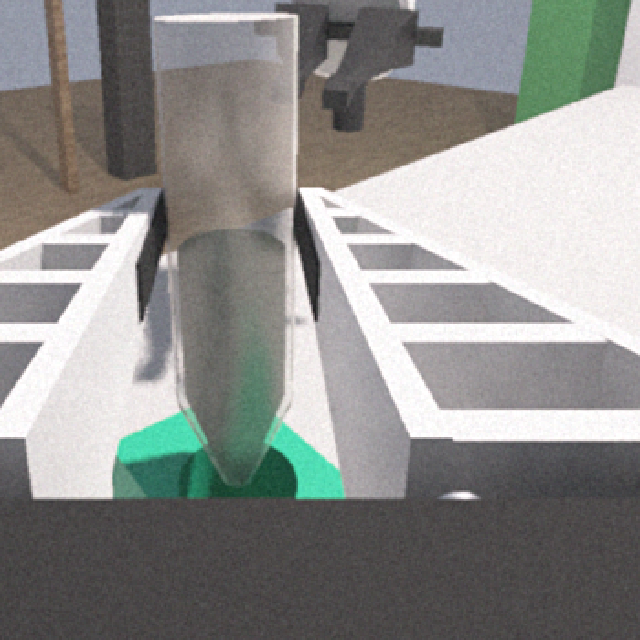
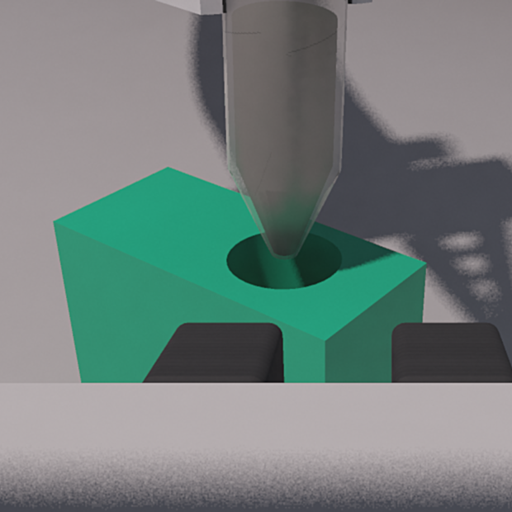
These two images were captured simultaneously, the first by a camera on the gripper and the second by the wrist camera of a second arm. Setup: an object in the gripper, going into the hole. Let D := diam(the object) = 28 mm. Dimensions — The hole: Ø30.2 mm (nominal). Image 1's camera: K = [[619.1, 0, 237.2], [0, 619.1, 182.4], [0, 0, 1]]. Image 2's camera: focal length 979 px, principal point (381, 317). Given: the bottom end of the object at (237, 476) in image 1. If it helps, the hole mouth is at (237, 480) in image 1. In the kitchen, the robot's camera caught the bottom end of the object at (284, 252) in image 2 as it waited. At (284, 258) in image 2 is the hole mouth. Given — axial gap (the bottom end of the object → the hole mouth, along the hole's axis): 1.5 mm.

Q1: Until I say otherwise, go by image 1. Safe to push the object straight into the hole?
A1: Yes. It's lined up and straight, so push it straight in.
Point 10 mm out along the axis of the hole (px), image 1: (237, 448)
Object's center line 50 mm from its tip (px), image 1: (232, 297)
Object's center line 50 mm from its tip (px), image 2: (284, 67)
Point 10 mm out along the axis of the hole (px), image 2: (283, 224)
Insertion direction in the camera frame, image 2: [-0.03, 0.83, 0.56]
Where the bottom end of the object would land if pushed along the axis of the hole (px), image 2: (284, 257)
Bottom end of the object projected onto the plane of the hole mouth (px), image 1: (237, 481)
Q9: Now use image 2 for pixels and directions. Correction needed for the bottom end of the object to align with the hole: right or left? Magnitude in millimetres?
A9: 0.0 mm
